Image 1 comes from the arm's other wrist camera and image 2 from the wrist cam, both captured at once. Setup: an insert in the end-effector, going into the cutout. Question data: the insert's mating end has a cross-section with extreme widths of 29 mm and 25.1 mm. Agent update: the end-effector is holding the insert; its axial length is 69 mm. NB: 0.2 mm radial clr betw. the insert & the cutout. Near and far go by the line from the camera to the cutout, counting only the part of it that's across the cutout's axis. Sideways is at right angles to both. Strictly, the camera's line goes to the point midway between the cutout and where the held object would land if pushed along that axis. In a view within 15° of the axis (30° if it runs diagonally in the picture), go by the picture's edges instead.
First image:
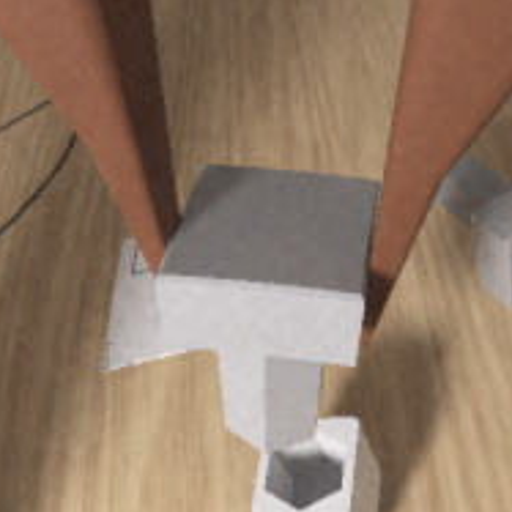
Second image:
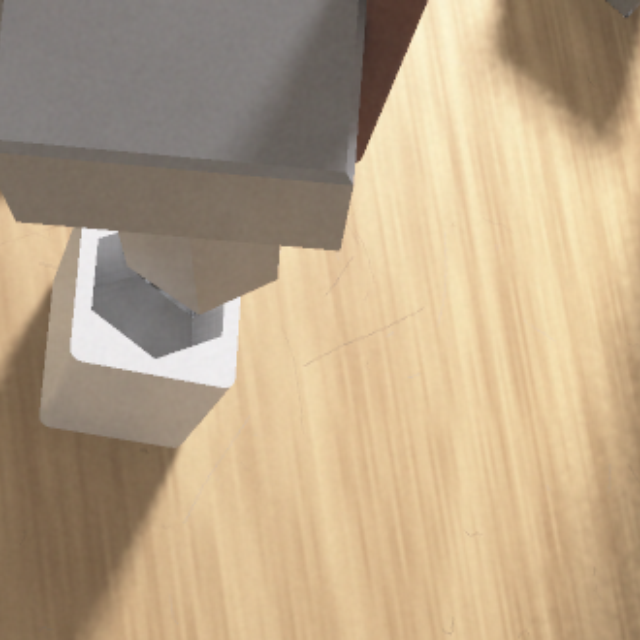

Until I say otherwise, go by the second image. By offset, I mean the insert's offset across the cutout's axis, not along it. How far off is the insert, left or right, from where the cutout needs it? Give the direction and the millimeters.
1.9 mm right

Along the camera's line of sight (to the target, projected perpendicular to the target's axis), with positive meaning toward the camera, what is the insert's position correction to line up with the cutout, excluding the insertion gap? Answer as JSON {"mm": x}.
{"mm": -3.1}

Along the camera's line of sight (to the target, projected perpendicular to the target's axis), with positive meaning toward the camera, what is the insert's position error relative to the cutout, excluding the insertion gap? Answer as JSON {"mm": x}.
{"mm": 3.1}

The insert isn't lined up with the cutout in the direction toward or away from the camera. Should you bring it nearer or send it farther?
Farther

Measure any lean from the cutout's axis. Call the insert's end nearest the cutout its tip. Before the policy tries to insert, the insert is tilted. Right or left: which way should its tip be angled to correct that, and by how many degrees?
Left, 13 degrees

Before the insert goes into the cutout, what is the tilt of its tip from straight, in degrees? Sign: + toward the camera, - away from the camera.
-14°

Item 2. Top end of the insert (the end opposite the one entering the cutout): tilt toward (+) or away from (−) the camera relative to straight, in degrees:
14°
